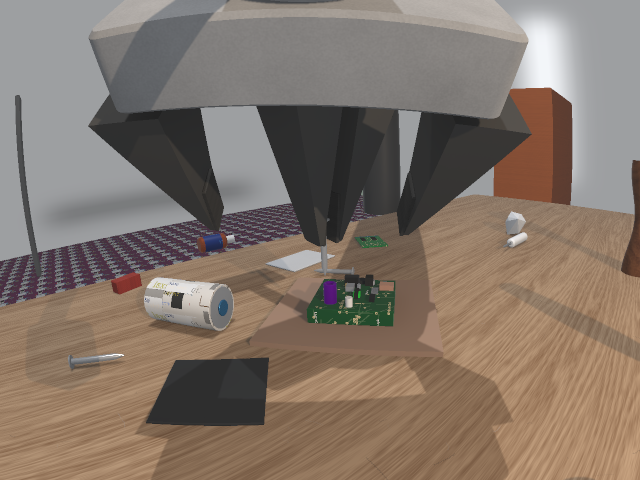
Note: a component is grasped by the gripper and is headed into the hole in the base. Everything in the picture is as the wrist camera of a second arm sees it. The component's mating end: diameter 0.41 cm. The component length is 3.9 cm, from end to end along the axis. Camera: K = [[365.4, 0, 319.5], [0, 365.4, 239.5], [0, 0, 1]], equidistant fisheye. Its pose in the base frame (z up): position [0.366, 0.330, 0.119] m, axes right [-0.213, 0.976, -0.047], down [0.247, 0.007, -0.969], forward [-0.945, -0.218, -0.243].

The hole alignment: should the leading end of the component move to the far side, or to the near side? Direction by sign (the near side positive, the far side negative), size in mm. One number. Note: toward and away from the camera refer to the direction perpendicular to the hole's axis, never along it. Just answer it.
-2

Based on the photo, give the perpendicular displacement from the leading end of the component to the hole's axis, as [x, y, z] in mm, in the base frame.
[-3.0, 2.5, 0.0]

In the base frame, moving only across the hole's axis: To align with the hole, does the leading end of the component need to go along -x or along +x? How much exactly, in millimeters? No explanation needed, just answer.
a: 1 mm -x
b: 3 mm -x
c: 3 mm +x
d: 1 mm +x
b

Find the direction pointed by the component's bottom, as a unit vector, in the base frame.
[0.00, 0.00, -1.00]

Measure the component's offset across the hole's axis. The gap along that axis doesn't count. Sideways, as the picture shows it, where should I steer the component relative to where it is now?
Further right

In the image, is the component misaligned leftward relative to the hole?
Yes
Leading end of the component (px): (325, 275)
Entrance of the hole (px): (329, 283)
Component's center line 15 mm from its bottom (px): (324, 254)
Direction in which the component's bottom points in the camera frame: [0.05, 0.97, 0.24]
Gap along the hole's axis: 7 mm
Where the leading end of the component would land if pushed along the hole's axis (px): (325, 284)
